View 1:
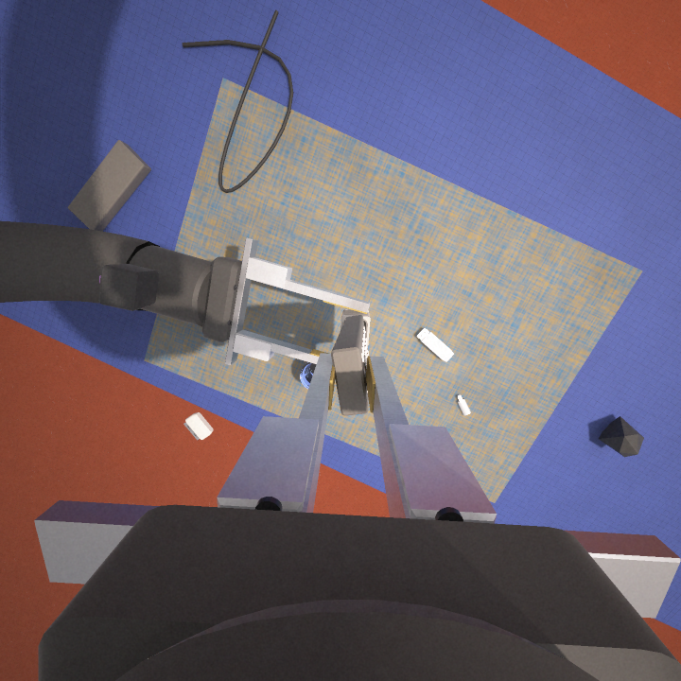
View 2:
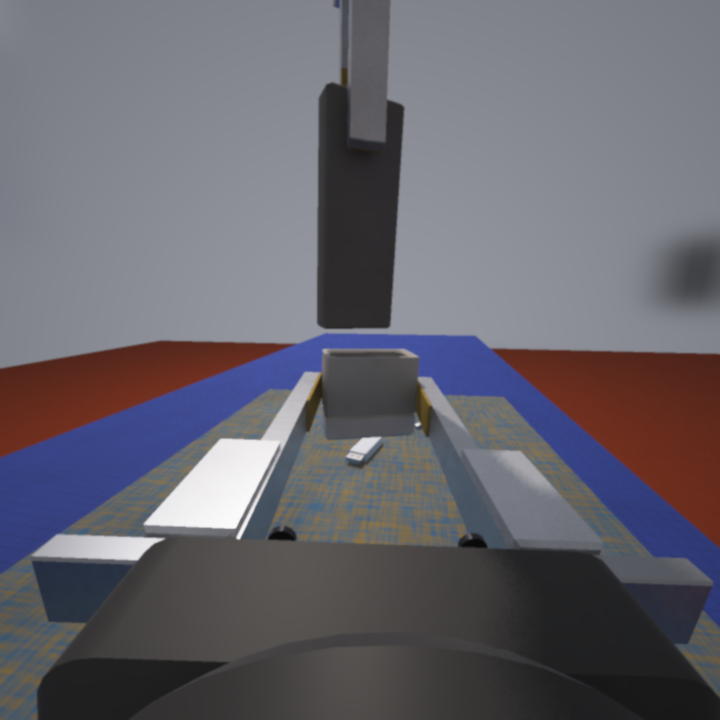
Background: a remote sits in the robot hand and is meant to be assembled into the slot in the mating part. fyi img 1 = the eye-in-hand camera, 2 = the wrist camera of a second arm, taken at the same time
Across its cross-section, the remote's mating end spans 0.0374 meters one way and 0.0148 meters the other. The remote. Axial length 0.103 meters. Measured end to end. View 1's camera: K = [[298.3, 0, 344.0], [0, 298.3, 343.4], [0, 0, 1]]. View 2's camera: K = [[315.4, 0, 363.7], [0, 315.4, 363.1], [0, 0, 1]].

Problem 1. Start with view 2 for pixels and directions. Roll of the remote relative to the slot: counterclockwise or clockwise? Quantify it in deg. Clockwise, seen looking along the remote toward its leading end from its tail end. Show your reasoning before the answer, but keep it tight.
Across its leading end, its midline runs from (321, 327) to (383, 326)
Matched to the slot, that would run from (320, 326) to (385, 327)
So it's rolled about 12° counterclockwise
Answer: Counterclockwise, 12°
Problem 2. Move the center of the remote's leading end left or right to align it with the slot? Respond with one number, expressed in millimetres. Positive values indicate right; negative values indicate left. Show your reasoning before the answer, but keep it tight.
Leading end at (354, 327), slot at (369, 352)
Gap along the axis ≈ 13.4 mm
Pushed straight in, it lands at (353, 352)
Its miss has a component of 16.0 px left
Scale that way ≈ 1.86 px/mm
Offset = 16.0 / 1.86 = 8.6 mm
Answer: 8.6
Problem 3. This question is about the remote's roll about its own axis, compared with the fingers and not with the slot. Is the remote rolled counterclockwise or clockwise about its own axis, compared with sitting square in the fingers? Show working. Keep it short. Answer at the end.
Across its leading end, its midline runs from (321, 327) to (383, 326)
Square in the fingers, that would run from (320, 326) to (385, 327)
So it's rolled about 12° counterclockwise
Answer: Counterclockwise
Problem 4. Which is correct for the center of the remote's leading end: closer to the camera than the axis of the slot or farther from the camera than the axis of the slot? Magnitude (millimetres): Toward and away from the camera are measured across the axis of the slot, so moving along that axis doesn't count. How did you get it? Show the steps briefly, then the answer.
View 2: leading end at (354, 327), slot at (369, 352)
View 1: leading end at (357, 337), slot at (354, 342)
Let g be the gap along the axis, d the offset away from view 2's camera, and s the offset to the right in view 2
s ≈ -8.6 mm
In view 2 it looks 13.3 mm out along the axis: 0.98 g + 0.17 d = 13.3
In view 1 it looks 2.4 mm across the axis (right is positive): 0.98 d - 0.21 s = 2.4
Solving: g = 13.5 mm, d = 0.6 mm
Answer: Farther, 0.6 mm
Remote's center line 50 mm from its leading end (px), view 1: (354, 354)
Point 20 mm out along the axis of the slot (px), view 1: (353, 348)
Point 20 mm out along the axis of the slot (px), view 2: (370, 315)
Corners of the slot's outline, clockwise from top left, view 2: (328, 349), (400, 349), (412, 356), (332, 356)
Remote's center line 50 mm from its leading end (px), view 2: (357, 225)
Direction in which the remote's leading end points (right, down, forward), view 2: [-0.04, 0.97, 0.24]
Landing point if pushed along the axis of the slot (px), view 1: (357, 333)
